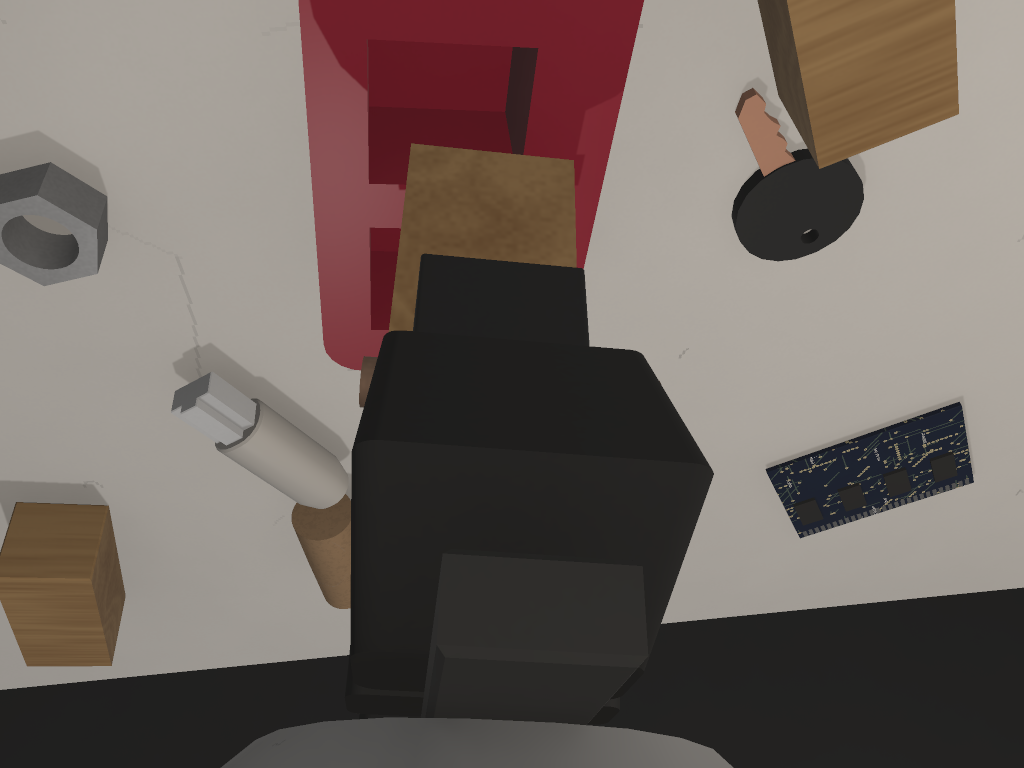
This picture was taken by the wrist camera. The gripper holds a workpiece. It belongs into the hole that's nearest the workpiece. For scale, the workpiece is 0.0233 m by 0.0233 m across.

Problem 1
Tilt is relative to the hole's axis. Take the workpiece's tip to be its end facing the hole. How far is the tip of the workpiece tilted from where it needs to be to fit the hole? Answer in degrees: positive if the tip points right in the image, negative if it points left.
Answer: +7.6°
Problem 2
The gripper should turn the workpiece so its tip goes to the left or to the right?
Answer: So the tip goes to the left.
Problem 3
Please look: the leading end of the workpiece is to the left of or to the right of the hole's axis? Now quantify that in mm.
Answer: 4.0 mm right
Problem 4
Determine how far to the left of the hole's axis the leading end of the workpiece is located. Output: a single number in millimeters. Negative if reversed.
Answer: -4.0
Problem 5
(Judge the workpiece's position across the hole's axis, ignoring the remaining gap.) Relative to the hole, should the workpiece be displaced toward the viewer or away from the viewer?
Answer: Toward the viewer
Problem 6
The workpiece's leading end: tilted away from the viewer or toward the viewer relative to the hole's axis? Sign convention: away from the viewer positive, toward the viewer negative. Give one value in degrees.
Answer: -7.7
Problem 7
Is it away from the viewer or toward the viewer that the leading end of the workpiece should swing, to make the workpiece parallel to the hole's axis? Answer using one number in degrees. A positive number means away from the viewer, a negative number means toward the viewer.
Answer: 7.7
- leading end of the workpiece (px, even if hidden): [485, 207]
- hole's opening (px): [448, 119]
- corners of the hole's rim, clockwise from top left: [366, 39], [538, 48], [518, 187], [368, 183]
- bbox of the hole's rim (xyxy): [366, 39, 538, 187]
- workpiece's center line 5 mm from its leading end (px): [484, 231]
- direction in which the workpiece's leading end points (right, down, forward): [0.02, -0.84, 0.54]
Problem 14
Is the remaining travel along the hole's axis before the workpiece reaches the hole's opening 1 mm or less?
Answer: no
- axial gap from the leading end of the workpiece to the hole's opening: 10.5 mm
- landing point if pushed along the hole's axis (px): [480, 166]
